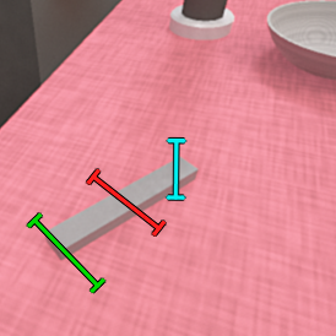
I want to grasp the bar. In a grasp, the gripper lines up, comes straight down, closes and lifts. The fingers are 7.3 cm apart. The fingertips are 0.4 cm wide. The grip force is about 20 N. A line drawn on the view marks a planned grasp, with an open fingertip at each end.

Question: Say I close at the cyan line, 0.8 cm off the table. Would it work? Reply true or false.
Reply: false
